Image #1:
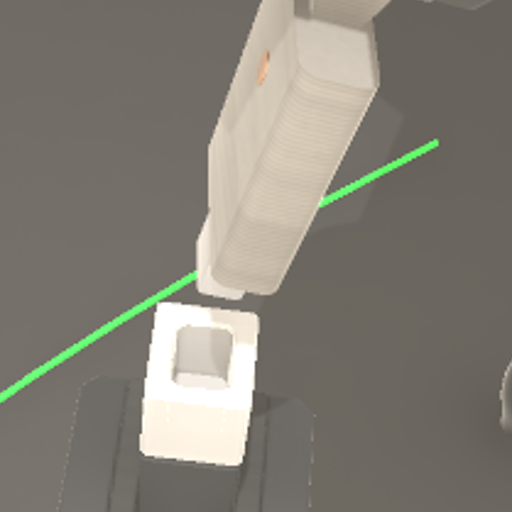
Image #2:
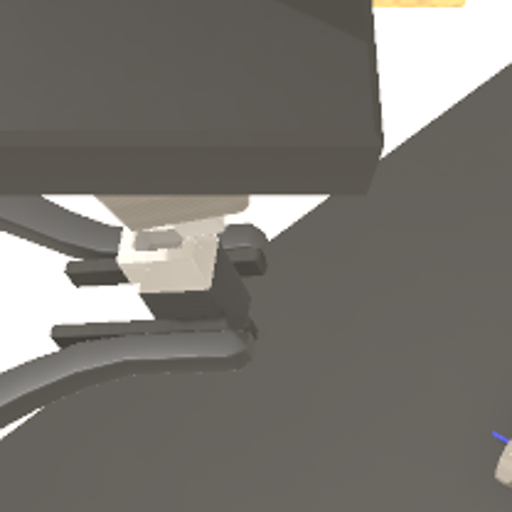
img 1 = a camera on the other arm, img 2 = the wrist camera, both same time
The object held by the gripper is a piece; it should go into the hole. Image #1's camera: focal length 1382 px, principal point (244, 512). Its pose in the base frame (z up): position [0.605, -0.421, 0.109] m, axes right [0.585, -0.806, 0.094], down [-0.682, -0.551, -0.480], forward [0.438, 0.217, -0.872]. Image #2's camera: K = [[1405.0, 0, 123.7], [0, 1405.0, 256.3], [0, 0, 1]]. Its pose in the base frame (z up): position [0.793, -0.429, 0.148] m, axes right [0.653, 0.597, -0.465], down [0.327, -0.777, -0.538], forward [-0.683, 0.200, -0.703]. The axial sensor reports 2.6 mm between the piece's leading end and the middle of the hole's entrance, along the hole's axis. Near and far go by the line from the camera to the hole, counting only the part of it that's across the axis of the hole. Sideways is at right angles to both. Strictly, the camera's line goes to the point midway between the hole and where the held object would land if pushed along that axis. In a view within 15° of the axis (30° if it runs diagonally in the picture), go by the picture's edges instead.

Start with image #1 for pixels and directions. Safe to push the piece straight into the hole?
Not yet. Tilt the piece's tail end 11.7° left, pivoting on its tip. Roll it 5.9° clockwise, as seen from its tail end. Shift the piece 0.75 cm closer to the camera. Then slide it straight in.
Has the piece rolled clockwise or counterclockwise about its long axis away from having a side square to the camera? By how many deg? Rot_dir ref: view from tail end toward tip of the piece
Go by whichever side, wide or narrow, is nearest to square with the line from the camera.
counterclockwise, 17.3°
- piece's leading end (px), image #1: (218, 271)
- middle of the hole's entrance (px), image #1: (203, 354)
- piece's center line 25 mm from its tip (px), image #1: (317, 37)
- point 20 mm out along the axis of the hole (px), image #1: (224, 173)
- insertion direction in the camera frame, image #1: [-0.10, 0.58, 0.81]
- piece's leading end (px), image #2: (203, 222)
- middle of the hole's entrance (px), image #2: (158, 234)
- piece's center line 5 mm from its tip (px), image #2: (190, 207)
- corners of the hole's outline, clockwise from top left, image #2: (137, 221), (186, 217), (180, 247), (131, 250)
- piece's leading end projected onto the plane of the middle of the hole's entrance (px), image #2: (209, 233)
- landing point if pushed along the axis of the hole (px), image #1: (216, 292)
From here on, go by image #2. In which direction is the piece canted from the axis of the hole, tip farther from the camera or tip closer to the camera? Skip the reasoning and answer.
farther
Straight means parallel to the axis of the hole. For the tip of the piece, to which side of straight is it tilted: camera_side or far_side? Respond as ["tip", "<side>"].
["tip", "far_side"]
